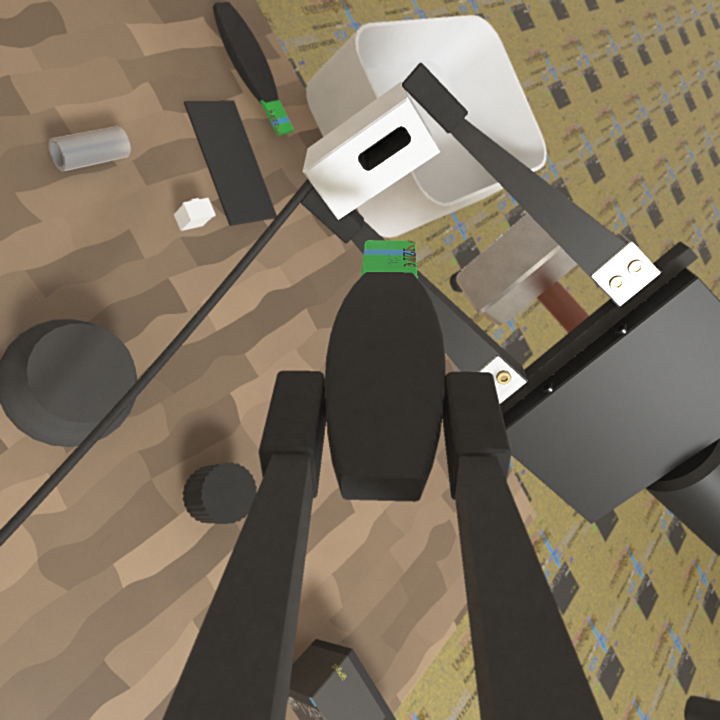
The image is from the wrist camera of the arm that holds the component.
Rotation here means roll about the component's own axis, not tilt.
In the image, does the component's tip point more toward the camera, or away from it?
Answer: Away
